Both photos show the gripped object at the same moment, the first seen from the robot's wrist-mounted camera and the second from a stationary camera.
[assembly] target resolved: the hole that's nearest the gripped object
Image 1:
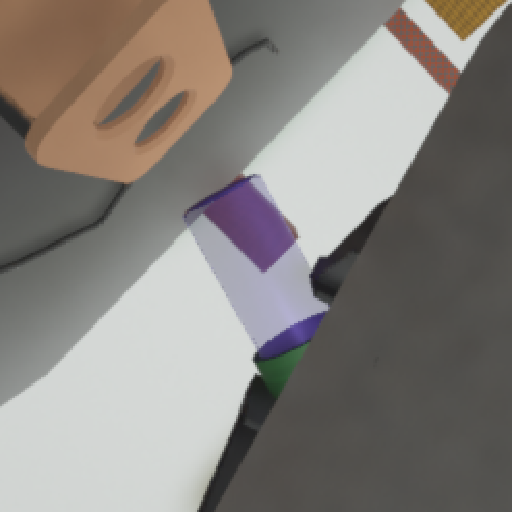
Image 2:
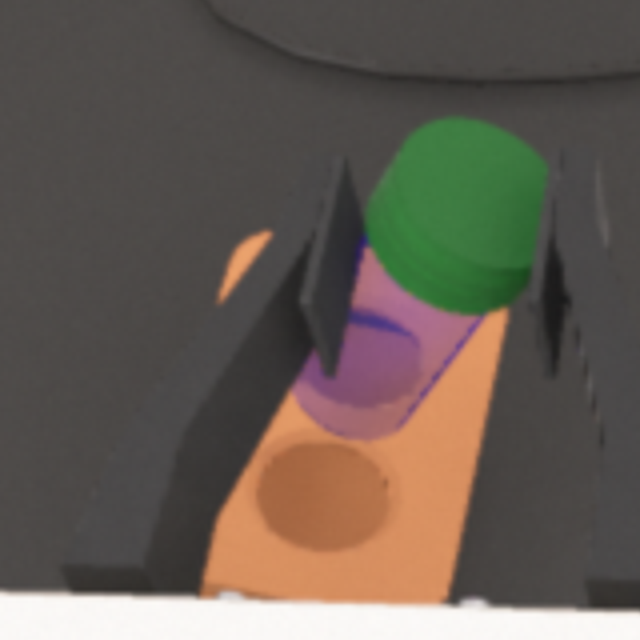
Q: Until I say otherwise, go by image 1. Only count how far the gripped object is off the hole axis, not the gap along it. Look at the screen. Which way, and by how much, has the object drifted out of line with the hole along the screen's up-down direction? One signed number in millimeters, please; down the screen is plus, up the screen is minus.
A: +2.0 mm

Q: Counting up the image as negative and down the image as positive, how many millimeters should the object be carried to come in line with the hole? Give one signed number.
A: -2.0 mm

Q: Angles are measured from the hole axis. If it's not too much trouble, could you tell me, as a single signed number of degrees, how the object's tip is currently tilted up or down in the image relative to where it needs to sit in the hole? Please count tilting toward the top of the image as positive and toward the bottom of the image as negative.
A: +17°
